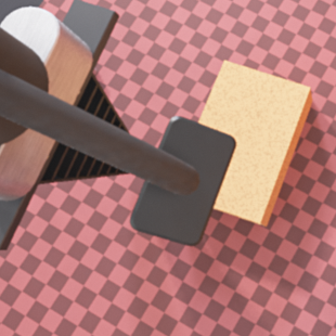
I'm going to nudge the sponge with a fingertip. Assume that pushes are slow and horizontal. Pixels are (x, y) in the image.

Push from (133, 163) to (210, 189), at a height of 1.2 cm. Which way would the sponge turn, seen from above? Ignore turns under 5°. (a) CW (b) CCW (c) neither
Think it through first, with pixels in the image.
In the image, it goes mostly right.
The center of mass is at (245, 143).
The push's line passes below the center of mass.
Pushing right, below the center of mass, turns it counterclockwise.
Answer: b
